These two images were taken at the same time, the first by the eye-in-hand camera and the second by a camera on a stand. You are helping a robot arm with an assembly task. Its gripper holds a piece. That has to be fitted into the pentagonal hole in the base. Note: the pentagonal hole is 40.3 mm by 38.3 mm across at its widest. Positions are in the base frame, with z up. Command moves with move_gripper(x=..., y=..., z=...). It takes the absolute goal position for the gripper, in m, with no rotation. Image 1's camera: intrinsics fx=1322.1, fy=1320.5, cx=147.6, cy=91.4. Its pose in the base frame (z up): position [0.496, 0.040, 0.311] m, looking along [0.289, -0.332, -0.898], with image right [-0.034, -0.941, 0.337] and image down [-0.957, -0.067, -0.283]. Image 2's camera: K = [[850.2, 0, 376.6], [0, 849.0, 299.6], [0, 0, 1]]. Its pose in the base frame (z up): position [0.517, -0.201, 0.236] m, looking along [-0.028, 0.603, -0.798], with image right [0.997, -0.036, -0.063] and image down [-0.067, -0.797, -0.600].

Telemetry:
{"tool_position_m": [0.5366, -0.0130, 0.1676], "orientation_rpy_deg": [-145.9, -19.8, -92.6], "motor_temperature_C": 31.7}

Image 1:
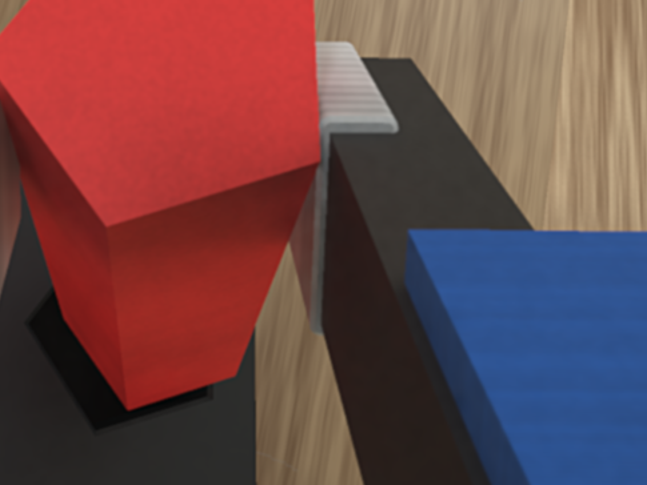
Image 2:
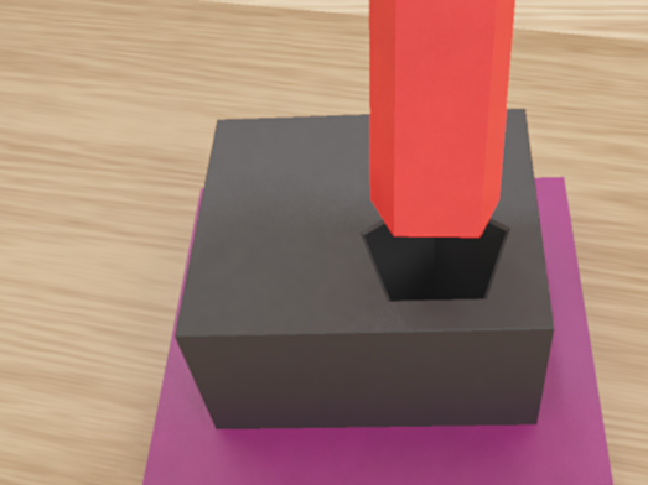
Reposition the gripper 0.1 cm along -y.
move_gripper(x=0.5366, y=-0.0140, z=0.1676)

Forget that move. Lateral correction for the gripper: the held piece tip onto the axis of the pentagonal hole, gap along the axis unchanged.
move_gripper(x=0.5366, y=-0.0129, z=0.1676)
